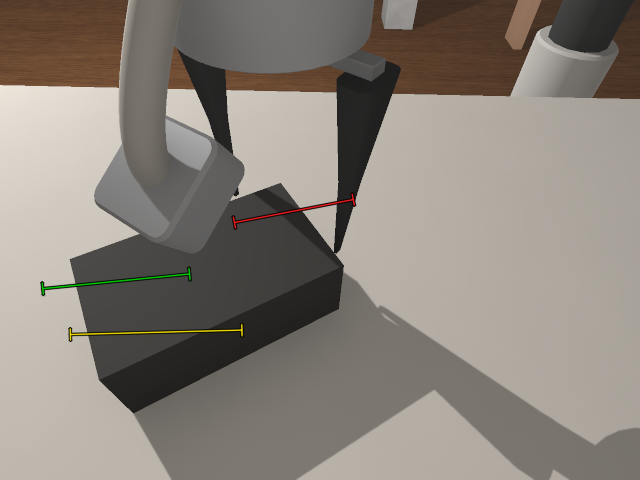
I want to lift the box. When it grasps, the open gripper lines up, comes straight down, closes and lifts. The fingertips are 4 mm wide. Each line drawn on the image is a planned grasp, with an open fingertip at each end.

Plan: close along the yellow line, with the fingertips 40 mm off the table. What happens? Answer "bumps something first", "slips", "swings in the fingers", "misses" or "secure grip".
slips
